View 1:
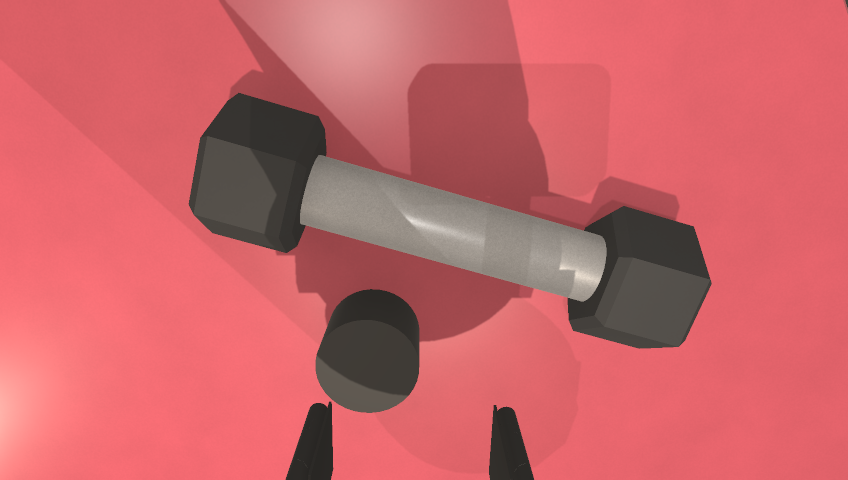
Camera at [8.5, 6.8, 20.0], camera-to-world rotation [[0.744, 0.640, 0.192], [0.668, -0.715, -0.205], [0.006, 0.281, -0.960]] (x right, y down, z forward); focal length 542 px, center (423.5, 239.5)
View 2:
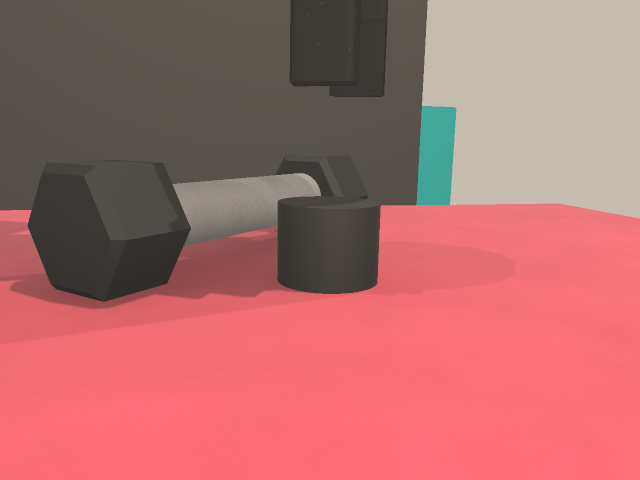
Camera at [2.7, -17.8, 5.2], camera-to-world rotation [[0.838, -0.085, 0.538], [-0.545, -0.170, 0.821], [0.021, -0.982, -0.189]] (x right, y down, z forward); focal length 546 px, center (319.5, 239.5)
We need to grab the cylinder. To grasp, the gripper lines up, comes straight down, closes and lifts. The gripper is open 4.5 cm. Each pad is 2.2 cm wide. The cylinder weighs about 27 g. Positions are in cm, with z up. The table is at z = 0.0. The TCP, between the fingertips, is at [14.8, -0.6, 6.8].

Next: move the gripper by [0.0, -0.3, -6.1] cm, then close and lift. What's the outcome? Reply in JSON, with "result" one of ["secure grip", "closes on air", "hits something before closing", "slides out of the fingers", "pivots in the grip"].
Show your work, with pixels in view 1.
Open fingertips: [351, 343] and [465, 345]
Their height above the table: 0.7 cm
Way in: a finger hits the cylinder at [343, 398].
Answer: {"result": "hits something before closing"}

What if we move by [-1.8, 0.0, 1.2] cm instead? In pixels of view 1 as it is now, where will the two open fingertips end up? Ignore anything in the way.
[268, 424] and [445, 428]

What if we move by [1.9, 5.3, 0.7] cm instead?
[514, 363] and [688, 367]

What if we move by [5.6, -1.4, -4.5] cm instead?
[439, 469] and [555, 471]

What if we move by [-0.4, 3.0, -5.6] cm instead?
[399, 282] and [520, 284]
